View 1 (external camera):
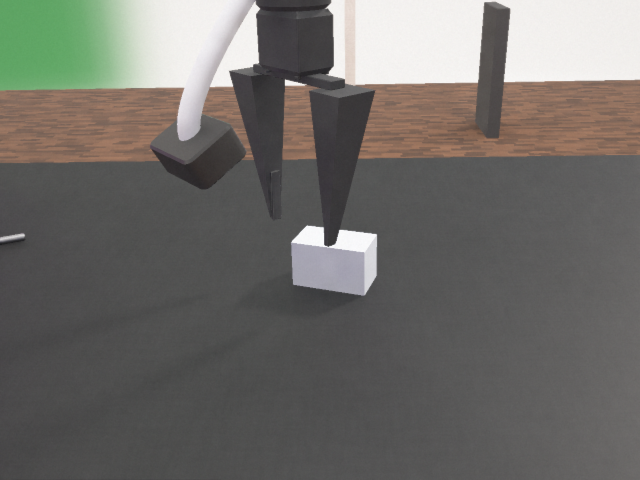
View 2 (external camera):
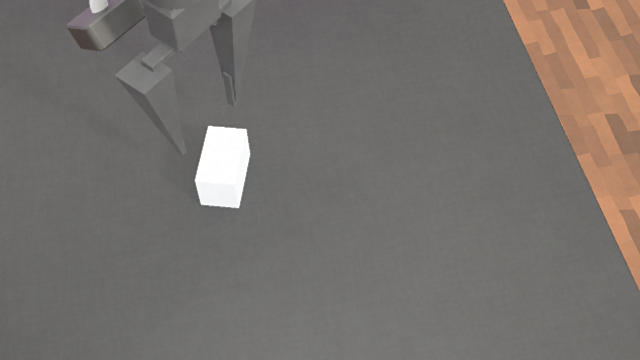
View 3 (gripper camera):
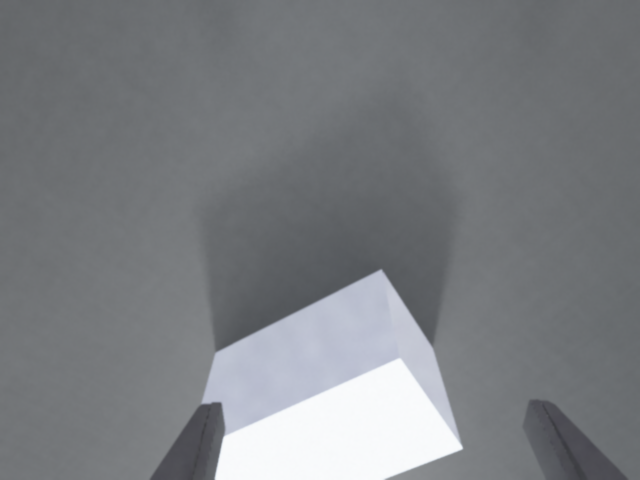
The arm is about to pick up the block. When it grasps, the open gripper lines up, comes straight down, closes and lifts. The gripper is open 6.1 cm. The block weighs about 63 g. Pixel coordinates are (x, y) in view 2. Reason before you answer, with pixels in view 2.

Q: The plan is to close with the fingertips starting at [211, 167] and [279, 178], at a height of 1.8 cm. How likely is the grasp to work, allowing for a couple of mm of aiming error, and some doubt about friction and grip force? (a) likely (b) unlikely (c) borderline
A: Way in: a finger hits the block at [205, 158].
Answer: b
